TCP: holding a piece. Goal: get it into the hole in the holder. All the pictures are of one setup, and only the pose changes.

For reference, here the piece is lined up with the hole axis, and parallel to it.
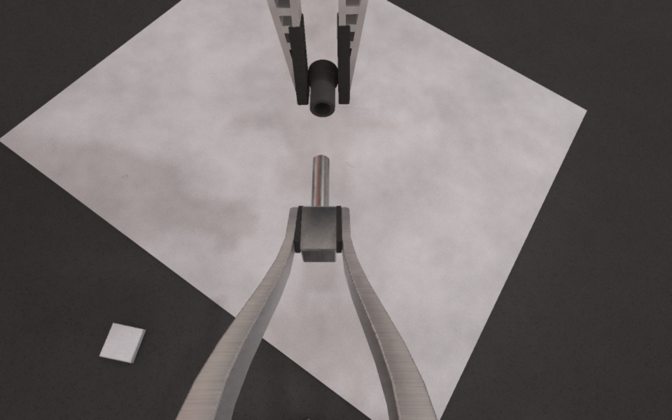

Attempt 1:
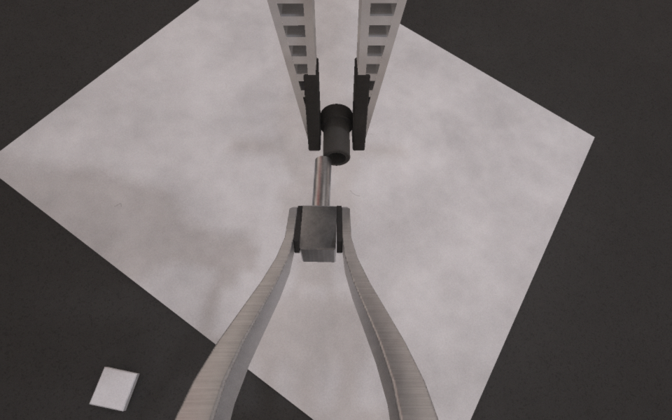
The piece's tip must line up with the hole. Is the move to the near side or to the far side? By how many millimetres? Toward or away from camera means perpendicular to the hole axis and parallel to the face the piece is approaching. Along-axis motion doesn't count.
0.3 mm to the far side

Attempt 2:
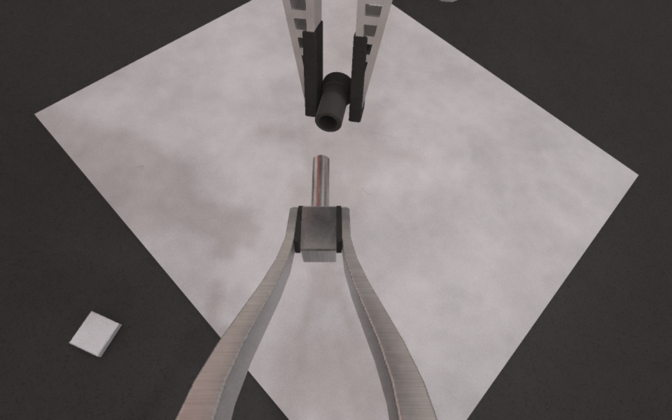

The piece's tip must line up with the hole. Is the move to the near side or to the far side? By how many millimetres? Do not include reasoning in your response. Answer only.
7.4 mm to the near side

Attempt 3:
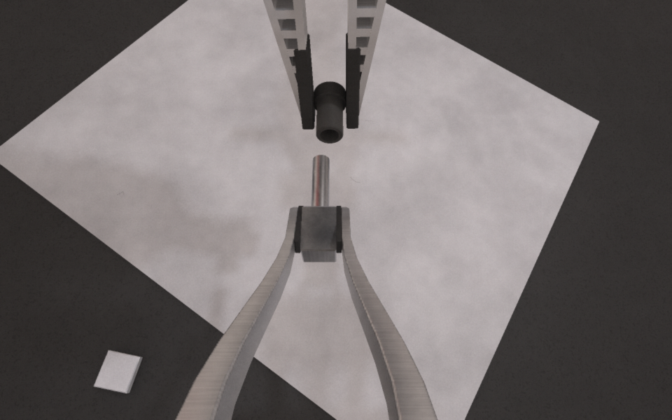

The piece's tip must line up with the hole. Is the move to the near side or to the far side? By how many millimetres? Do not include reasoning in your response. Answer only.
3.2 mm to the near side
